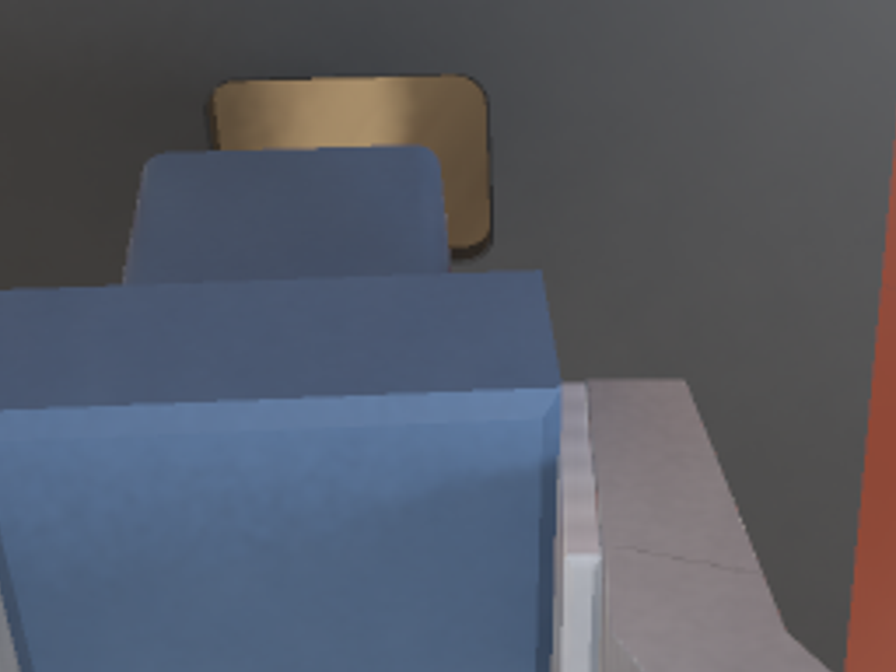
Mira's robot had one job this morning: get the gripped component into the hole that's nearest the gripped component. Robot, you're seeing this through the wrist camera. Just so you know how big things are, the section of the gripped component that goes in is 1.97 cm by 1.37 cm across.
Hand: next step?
Swing the gripped component's back end 7° to the left and 6° nearer to the camera, pivoting on its tip. Shift the gripped component 2 mm to the right. Then guide it straight in.

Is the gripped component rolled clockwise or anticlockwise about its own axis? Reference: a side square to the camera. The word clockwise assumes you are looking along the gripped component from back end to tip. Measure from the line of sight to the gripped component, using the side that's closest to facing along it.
anticlockwise

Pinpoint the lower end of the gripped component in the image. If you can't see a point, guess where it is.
(297, 239)

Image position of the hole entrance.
(351, 174)

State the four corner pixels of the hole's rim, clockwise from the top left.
(204, 83), (484, 76), (491, 260), (227, 267)

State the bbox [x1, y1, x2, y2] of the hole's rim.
[204, 76, 491, 267]

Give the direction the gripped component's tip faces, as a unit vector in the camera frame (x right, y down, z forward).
[-0.08, -0.63, 0.77]

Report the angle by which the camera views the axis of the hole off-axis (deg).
21°

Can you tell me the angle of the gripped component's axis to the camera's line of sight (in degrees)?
31°

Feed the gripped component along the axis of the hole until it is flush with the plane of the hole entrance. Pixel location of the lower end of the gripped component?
(318, 170)

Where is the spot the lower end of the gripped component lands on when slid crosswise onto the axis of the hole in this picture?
(334, 244)

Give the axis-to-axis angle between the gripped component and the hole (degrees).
10°
